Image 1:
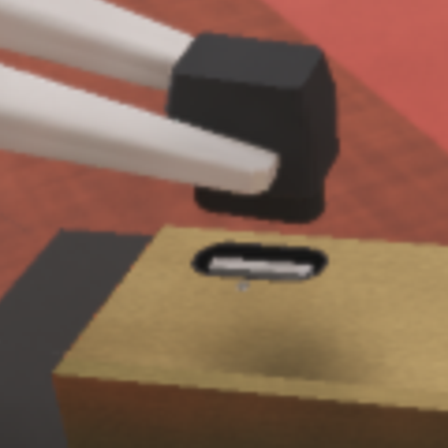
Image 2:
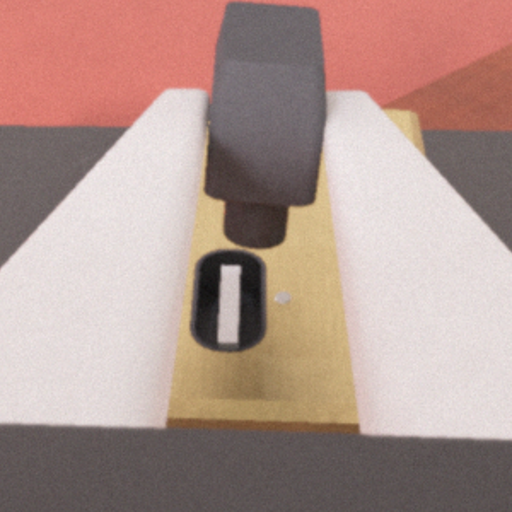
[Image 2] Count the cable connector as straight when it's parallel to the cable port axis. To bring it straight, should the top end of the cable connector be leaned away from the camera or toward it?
Lean it 5 degrees toward the camera.

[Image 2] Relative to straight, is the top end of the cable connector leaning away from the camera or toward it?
It leans 5 degrees away from the camera.

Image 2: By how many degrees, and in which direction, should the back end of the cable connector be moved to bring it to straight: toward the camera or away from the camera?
5°, toward the camera

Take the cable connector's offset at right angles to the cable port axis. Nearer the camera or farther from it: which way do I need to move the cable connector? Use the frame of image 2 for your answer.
Nearer the camera.

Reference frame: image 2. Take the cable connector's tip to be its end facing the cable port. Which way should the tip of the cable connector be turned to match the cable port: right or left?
Right

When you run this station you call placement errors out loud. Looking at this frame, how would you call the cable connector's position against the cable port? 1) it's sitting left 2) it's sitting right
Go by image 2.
2

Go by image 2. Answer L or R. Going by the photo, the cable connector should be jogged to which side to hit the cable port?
L
